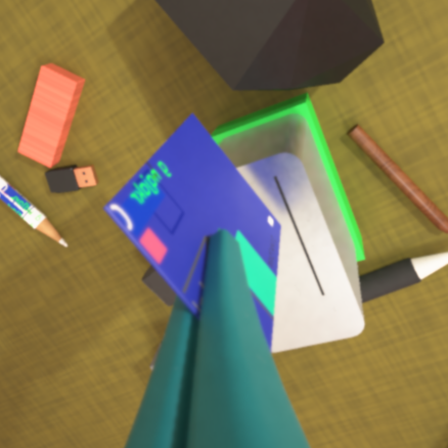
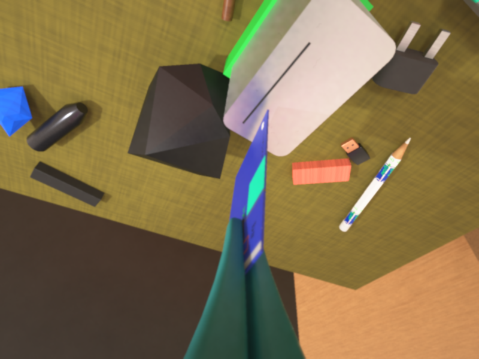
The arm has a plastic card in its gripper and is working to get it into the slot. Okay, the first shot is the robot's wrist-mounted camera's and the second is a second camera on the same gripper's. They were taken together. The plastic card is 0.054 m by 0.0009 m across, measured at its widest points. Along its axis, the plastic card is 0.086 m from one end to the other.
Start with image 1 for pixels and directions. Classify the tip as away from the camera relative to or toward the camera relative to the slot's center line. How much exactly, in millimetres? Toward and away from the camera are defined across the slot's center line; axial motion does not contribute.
23.0 mm toward
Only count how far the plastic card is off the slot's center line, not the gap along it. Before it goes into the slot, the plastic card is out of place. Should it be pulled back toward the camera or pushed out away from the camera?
Pushed out
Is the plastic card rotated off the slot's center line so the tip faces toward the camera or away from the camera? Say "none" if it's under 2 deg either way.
none
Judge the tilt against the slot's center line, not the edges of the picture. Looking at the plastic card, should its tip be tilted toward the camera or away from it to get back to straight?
toward
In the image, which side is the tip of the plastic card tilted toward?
Left
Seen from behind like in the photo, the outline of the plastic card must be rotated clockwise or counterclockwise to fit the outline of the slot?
clockwise
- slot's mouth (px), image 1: [300, 237]
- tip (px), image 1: [237, 170]
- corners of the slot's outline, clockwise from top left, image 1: [274, 179], [277, 178], [324, 292], [321, 293]
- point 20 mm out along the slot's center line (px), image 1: [297, 264]
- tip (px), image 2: [250, 146]
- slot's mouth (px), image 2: [272, 87]
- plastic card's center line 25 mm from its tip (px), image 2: [247, 175]
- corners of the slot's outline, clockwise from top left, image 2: [307, 43], [309, 45], [244, 122], [243, 121]
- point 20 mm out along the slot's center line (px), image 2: [273, 108]
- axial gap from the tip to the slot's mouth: 4.9 mm
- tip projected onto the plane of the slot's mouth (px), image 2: [250, 141]
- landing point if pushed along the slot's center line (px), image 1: [239, 166]
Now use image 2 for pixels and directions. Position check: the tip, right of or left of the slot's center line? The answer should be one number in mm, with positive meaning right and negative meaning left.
-11.9
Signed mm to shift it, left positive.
-11.9 mm
